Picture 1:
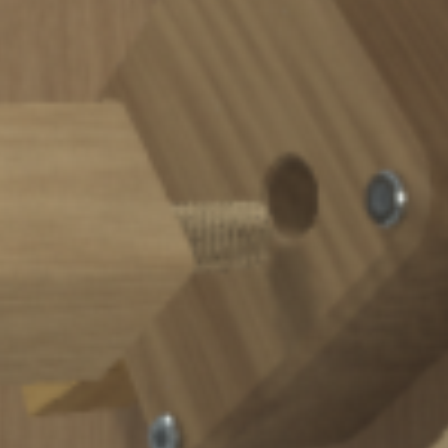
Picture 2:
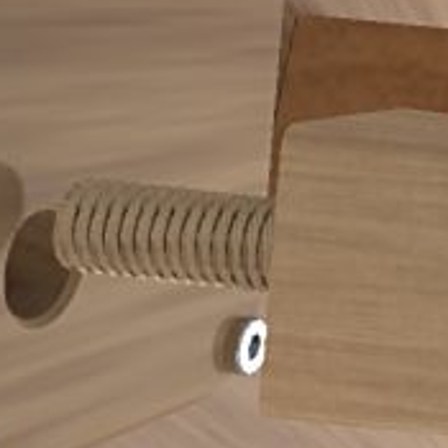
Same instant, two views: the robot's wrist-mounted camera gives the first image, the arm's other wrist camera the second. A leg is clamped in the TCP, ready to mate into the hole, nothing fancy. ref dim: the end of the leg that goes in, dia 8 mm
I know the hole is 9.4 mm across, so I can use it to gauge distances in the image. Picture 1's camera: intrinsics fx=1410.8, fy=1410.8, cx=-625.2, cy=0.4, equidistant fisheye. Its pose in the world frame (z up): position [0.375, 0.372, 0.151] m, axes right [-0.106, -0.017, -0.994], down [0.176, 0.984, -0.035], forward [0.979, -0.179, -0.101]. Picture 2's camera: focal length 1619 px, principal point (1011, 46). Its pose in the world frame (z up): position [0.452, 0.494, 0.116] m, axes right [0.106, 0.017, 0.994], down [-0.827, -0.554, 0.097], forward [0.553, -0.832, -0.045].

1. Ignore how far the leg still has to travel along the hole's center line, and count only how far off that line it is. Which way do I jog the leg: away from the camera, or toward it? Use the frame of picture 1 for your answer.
toward
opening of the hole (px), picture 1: (289, 199)
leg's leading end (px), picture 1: (254, 234)
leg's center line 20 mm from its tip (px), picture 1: (124, 241)
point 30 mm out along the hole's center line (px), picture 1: (90, 207)
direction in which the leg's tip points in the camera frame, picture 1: [0.99, 0.03, 0.11]
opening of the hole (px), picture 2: (46, 265)
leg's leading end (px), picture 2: (80, 223)
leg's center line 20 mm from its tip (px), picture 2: (314, 249)
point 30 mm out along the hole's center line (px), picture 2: (393, 302)
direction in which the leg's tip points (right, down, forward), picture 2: [-0.99, -0.10, 0.05]
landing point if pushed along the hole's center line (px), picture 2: (36, 219)
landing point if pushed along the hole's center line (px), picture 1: (277, 233)
